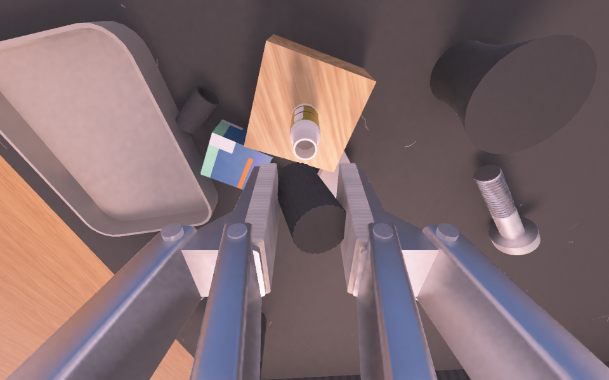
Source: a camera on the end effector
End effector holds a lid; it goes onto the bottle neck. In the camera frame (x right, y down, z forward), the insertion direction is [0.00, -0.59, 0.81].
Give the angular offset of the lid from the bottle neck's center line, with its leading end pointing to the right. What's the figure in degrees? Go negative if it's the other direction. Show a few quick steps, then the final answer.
Leading end at (295, 183)
30 mm back along its center line: (321, 229)
If it were straight, that would be at (293, 240)
The difference has a component of 28.1 px to the right
At about 3.41 px/mm, that's 28.1 / 3.41 = 8.2 mm
Its tail end leans asin(8.2 / 30) = 16° that way, so its leading end points to the left
Final answer: -16
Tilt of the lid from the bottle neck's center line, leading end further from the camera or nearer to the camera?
further
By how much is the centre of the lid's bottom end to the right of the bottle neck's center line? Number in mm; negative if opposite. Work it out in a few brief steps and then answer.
Leading end at (295, 183), bottle neck at (305, 149)
Gap along the axis ≈ 28.7 mm
Pushed straight on, it lands at (297, 149)
Its miss has a component of 7.7 px to the left
Scale that way ≈ 2.07 px/mm
Offset = 7.7 / 2.07 = 3.7 mm
Final answer: -3.7
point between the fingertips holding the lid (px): (307, 188)
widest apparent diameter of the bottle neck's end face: 25 px
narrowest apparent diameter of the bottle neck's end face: 22 px
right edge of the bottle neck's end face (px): (317, 150)
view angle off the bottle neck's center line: 27°
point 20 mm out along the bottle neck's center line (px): (305, 171)
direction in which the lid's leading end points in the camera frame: [-0.28, -0.47, 0.84]
